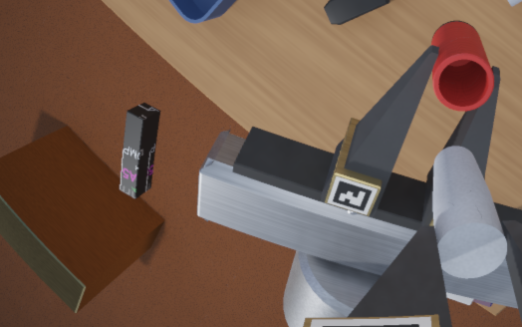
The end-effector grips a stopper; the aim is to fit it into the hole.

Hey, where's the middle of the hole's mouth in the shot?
[463, 83]
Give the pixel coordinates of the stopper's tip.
[454, 164]
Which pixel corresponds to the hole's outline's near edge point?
[460, 59]
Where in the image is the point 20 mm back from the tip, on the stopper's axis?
[462, 204]
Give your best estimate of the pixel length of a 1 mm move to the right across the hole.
3.3
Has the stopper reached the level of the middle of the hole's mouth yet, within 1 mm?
No
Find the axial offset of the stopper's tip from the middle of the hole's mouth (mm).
22
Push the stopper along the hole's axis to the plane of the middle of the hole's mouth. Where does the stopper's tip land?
[451, 130]
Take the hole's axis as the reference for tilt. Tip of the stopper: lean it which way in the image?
Right
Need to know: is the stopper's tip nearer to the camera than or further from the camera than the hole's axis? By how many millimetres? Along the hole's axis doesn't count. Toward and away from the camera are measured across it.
15 mm further
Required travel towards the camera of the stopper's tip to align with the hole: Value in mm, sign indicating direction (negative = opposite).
15
